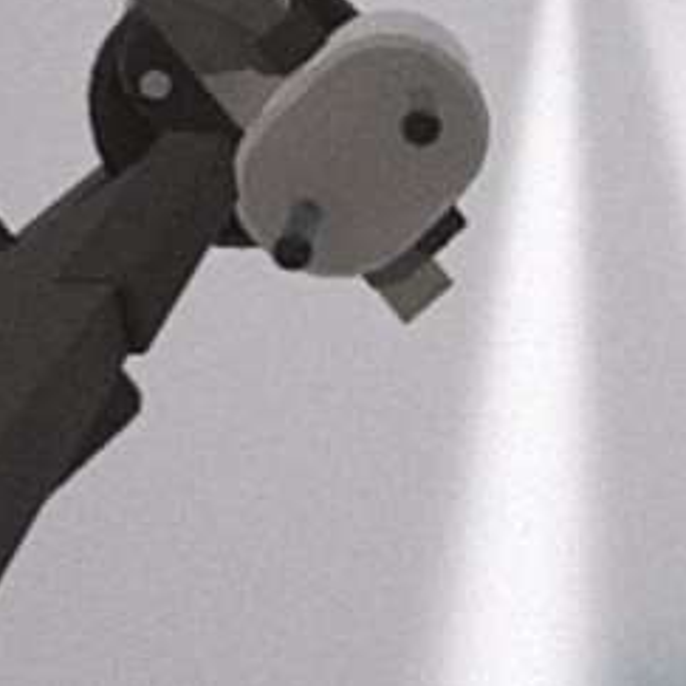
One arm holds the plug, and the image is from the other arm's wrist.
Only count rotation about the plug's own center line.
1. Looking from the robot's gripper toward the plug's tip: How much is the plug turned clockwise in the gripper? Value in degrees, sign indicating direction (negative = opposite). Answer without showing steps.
9

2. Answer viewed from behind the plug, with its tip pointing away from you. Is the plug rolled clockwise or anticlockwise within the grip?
Clockwise

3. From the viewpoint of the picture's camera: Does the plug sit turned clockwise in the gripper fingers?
No

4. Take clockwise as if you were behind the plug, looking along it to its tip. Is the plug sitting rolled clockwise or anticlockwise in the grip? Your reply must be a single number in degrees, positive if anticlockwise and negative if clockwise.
-9
